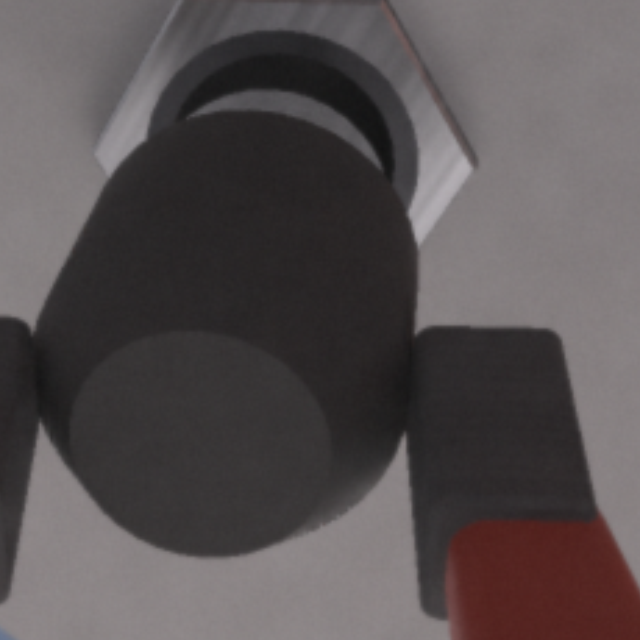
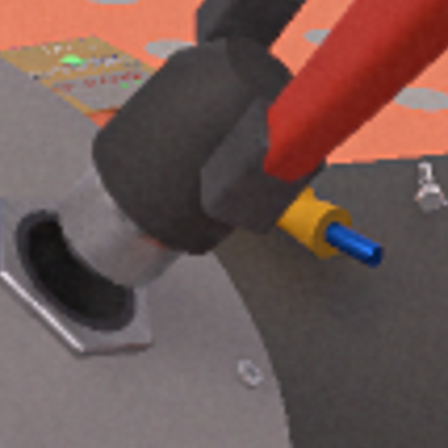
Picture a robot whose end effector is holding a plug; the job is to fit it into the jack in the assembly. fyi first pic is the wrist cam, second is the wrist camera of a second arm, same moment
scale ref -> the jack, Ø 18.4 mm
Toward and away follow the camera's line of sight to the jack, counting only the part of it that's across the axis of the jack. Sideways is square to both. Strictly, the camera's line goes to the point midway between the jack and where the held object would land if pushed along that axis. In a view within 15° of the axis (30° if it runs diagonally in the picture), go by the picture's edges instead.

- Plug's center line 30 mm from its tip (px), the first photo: [218, 379]
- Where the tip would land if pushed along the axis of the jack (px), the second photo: [76, 270]
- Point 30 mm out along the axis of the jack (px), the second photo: [208, 141]
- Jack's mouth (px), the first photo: [280, 161]
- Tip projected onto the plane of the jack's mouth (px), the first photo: [280, 162]
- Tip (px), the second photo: [98, 248]
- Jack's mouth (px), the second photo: [76, 270]
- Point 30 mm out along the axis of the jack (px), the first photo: [230, 335]
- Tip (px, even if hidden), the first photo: [273, 187]
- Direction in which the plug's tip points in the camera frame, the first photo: [0.15, -0.41, 0.90]
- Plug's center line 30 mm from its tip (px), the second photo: [230, 116]
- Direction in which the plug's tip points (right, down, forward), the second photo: [-0.64, 0.63, 0.44]
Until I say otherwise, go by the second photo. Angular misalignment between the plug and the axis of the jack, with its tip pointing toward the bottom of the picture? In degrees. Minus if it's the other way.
0
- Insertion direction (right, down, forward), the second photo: [-0.65, 0.63, 0.43]
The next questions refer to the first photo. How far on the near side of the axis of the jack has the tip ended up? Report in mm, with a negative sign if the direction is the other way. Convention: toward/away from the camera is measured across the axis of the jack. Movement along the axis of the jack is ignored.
-0.1
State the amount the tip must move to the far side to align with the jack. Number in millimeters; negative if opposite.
-0.1
